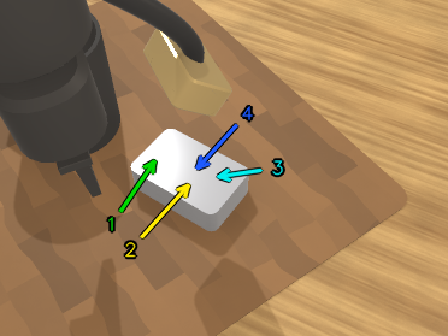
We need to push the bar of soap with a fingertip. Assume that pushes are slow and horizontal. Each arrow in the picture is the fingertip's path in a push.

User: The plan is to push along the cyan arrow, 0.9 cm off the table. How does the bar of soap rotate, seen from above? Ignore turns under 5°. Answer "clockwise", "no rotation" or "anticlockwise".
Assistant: clockwise
